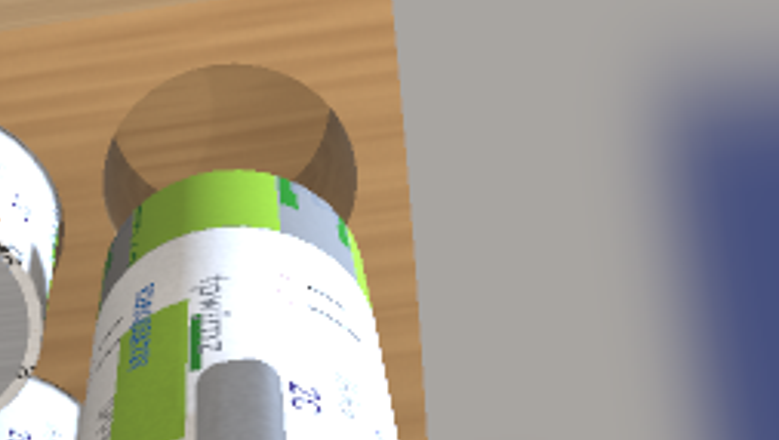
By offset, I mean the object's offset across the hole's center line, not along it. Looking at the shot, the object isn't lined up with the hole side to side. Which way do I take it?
Right
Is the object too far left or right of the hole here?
left
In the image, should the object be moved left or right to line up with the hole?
Right
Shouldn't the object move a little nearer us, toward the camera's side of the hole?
Yes
